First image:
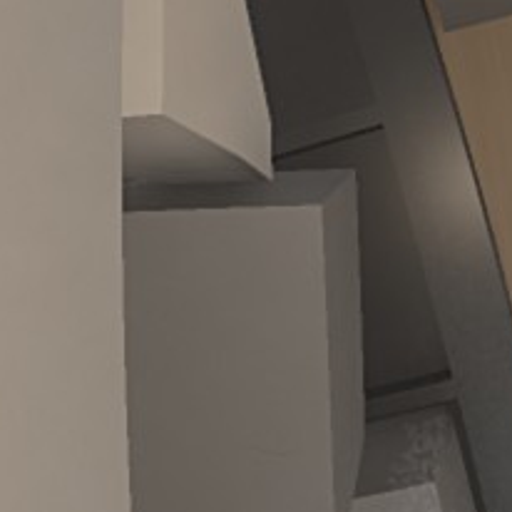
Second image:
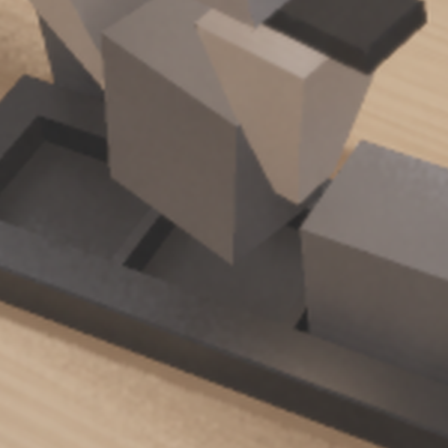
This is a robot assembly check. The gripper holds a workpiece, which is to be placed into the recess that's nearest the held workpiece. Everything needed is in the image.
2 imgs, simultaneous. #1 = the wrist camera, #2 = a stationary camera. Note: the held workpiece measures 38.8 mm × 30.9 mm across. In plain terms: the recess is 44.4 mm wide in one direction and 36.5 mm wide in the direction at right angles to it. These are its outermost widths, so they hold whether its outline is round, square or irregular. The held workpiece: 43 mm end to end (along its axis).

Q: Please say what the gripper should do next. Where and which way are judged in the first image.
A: Tilt the workpiece's rear end 4 deg to the left and 5 deg toward the top of the picture, pivoting on its leading end. Roll it 14 deg anticlockwise, as seen from its rear end. Move the workpiece 4.4 mm to the right. Then push it straight in.
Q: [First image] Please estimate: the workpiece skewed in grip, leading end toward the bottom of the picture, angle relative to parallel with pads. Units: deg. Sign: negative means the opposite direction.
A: -10
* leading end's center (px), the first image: [253, 307]
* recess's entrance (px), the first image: [315, 280]
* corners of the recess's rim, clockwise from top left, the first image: [182, 184], [382, 123], [453, 379], [251, 426]
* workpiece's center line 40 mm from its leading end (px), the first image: [181, 398]
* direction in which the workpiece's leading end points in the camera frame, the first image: [0.15, -0.19, 0.97]
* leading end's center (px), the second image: [216, 185]
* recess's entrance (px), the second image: [236, 243]
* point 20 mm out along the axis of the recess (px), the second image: [228, 186]
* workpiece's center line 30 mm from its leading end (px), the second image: [218, 89]
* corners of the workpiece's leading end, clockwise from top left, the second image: [110, 176], [202, 111], [322, 195], [232, 265]
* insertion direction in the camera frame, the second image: [0.00, 0.56, 0.83]
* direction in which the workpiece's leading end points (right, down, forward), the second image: [-0.12, 0.56, 0.82]
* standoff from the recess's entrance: 24.6 mm
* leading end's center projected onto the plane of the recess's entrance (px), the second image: [227, 256]
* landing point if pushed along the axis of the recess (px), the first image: [290, 287]
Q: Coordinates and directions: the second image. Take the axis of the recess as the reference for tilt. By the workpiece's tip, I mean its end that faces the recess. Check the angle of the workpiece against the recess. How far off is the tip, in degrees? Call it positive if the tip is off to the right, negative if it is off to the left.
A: -6°
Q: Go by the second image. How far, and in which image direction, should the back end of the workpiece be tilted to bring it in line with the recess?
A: 6° to the left
